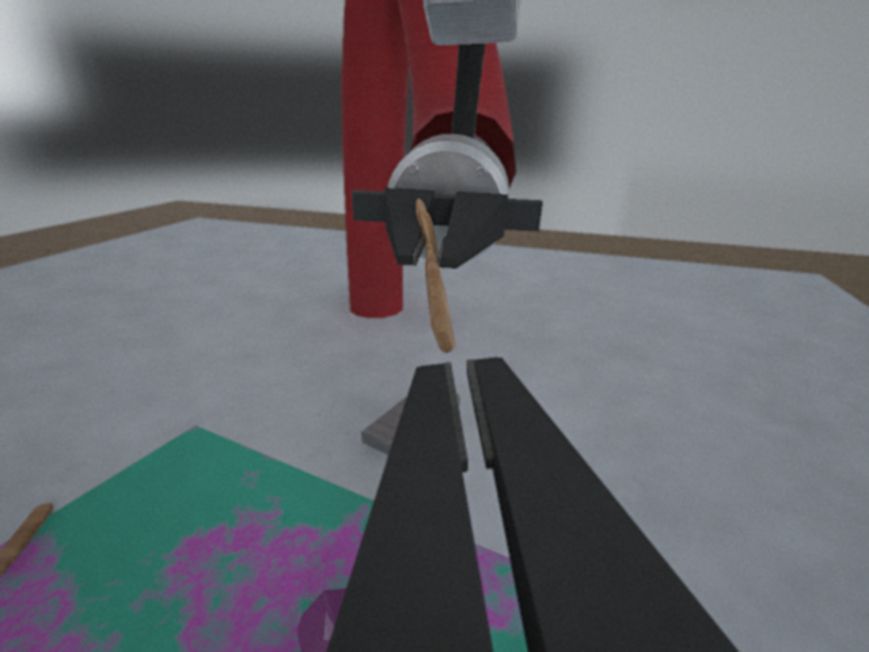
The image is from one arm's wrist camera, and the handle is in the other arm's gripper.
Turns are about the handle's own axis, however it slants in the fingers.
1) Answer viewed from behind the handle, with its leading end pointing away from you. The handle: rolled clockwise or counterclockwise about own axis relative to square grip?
clockwise
